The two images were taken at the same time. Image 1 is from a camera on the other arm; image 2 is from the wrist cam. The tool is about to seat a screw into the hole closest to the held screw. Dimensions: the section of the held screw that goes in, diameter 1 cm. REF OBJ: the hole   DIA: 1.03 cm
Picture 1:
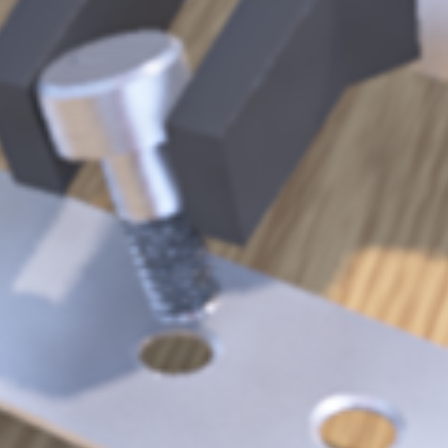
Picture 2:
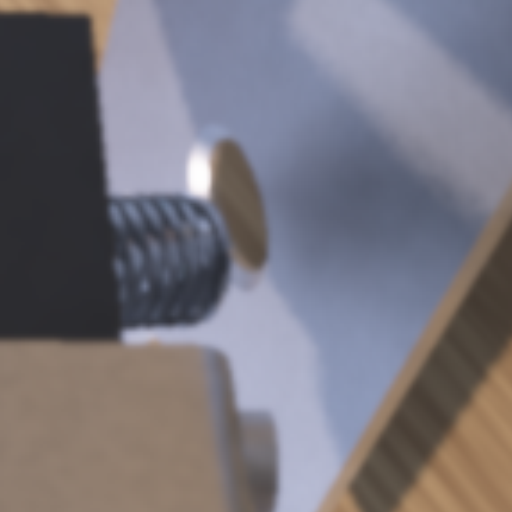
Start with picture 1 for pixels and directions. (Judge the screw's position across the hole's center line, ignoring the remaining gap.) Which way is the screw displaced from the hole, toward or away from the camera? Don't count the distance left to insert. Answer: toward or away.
away
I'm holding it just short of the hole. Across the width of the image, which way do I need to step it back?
To the left.
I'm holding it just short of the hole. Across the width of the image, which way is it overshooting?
To the right.
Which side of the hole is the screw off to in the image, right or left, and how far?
Right, 1.8 mm
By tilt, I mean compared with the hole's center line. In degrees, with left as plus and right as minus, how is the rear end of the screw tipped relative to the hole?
+15°
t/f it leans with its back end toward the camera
false
